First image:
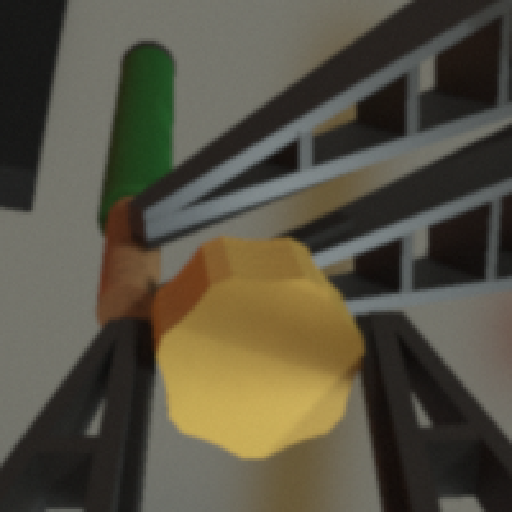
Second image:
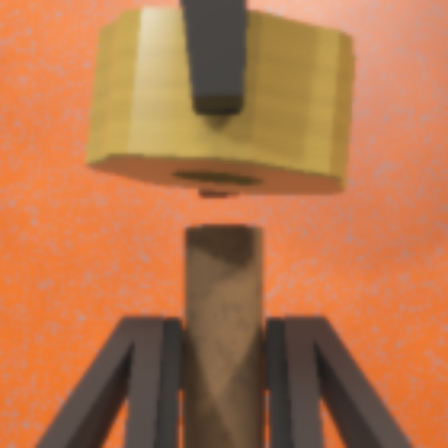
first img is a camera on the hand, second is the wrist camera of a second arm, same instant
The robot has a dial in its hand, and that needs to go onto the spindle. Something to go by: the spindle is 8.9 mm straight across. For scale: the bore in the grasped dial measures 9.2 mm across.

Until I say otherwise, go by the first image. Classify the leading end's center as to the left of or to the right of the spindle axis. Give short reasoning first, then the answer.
Leading end at [247, 321], spindle at [127, 313]
Gap along the axis ≈ 2.7 mm
Pushed straight on, it lands at [246, 311]
Its miss has a component of 118.6 px right
Scale that way ≈ 7.19 px/mm
Offset = 118.6 / 7.19 = 16.5 mm
Final answer: right
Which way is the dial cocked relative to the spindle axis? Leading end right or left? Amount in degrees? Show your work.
Leading end at [247, 321]
10 mm back along its center line: [256, 354]
If it were straight, that would be at [252, 360]
The difference has a component of 4.9 px right
At about 7.73 px/mm, that's 4.9 / 7.73 = 0.6 mm
Its rear end leans asin(0.6 / 10) = 3° that way, so its leading end points left
Final answer: 3 deg left
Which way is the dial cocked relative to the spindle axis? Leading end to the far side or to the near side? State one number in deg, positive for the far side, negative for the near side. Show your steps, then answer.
If it were straight, the dial would be seen about 31° from end-on
It's seen about 26° from end-on
Its rear end leans 31 - 26 = 5° to the near side, so its leading end points to the far side
Final answer: 5
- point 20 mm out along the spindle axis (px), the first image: [122, 394]
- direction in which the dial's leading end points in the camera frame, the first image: [-0.15, -0.31, 0.94]
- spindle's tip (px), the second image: [224, 229]
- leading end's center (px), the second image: [217, 178]
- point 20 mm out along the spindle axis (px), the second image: [224, 55]
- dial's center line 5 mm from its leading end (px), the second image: [222, 128]
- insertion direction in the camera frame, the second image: [0.00, 0.98, -0.18]
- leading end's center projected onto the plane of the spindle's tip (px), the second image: [217, 205]
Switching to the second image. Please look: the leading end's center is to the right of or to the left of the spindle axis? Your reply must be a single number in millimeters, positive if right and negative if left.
-0.6
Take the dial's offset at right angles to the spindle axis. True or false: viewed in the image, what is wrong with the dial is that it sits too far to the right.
False
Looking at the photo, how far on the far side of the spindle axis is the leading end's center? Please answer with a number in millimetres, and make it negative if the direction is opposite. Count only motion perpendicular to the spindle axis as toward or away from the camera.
-16.5
